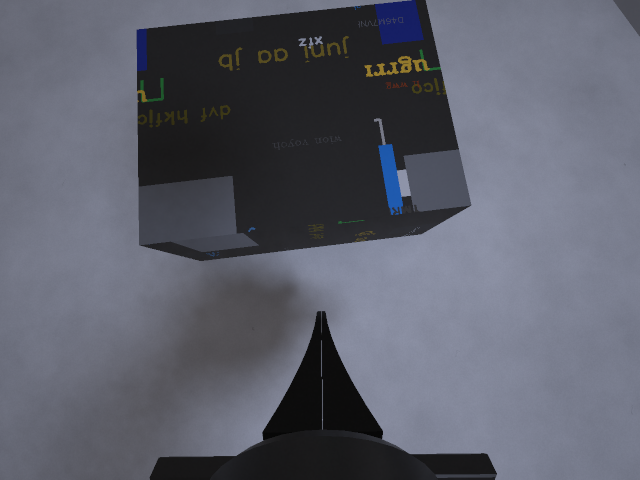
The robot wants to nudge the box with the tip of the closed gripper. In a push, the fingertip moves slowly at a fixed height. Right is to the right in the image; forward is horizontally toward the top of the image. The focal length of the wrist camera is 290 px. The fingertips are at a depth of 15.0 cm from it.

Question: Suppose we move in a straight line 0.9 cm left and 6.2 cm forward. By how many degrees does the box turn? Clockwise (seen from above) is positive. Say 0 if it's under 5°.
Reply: 0

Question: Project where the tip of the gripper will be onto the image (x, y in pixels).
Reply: [305, 199]
